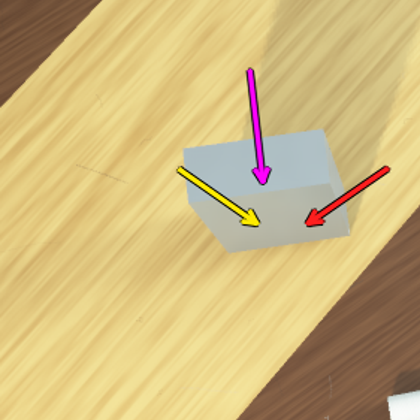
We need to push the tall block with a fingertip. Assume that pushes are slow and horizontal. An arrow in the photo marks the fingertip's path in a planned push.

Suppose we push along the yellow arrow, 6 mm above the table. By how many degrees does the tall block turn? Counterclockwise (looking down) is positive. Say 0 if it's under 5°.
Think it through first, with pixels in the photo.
The push goes from (179, 169) to (256, 223).
In the photo, it goes mostly right.
The center of mass is at (272, 195). Projected to the push's height, it's at (285, 218).
The push's line passes below the center of mass.
Pushing right, below the center of mass, turns it counterclockwise.
Answer: 25
